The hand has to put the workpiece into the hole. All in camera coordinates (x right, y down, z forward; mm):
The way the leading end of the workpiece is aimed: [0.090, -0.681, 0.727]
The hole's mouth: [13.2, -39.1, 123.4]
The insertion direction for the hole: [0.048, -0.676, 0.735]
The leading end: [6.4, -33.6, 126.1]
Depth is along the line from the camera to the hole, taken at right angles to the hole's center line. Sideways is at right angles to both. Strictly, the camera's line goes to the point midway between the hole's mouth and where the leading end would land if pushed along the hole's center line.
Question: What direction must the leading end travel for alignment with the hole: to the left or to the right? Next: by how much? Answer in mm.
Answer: 7 mm right
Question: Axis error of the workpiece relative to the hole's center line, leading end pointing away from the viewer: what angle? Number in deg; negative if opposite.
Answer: 0
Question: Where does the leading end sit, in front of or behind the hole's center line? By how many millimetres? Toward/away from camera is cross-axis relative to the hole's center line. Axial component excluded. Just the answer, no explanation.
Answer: 5 mm behind
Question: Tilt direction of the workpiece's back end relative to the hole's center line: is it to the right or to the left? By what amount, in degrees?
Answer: 2° left
